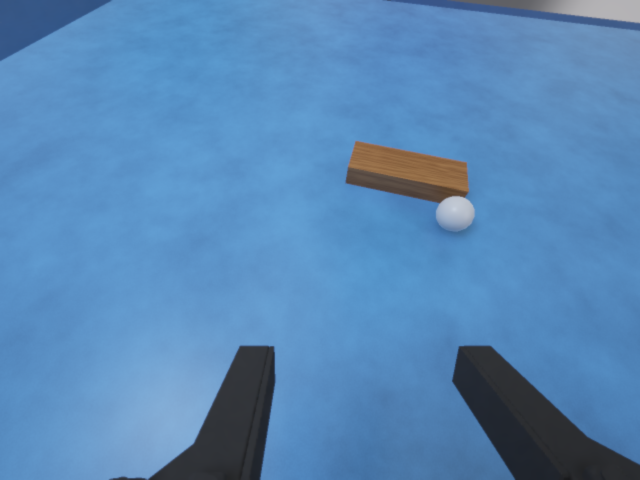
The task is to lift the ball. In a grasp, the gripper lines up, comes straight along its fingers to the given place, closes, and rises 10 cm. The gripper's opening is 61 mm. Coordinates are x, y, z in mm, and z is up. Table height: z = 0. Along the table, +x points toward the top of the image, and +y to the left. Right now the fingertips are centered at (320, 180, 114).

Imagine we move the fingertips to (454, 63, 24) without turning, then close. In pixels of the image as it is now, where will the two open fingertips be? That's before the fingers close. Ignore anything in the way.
(430, 220) and (496, 221)

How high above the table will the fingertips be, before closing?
24 mm

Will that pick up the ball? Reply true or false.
false

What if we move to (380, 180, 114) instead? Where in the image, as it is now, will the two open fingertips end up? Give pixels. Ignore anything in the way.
(287, 220) and (419, 223)

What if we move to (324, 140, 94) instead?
(379, 362) and (525, 361)

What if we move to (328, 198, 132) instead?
(212, 320) and (415, 321)

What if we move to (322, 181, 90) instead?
(279, 369) and (425, 368)
